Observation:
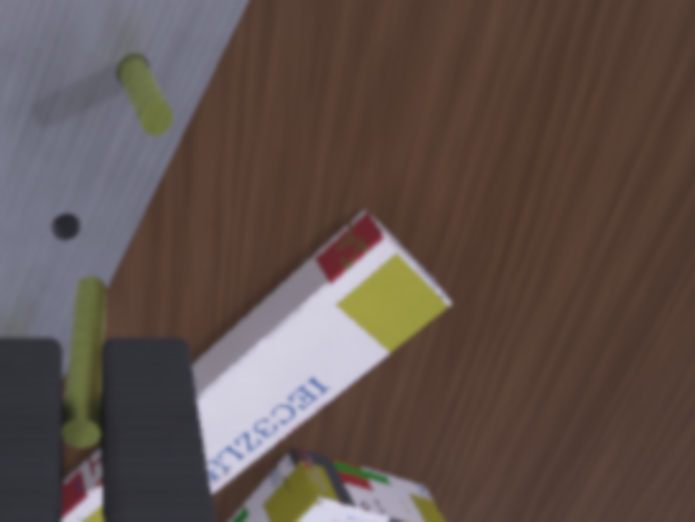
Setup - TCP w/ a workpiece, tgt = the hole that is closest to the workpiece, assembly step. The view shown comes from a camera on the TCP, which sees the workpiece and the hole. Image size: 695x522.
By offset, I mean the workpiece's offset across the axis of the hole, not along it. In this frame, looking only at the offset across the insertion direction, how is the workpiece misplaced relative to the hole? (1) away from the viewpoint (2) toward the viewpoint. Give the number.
2
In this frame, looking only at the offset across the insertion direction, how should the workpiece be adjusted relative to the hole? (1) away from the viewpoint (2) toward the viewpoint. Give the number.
1
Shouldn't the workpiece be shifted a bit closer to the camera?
No
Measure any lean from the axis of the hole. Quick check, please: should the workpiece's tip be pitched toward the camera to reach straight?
Yes
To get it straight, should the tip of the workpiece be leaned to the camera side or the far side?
Lean it 4° to the camera side.
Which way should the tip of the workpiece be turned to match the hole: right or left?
Left
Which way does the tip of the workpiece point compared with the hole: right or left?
Right
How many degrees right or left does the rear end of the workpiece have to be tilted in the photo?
11° right.
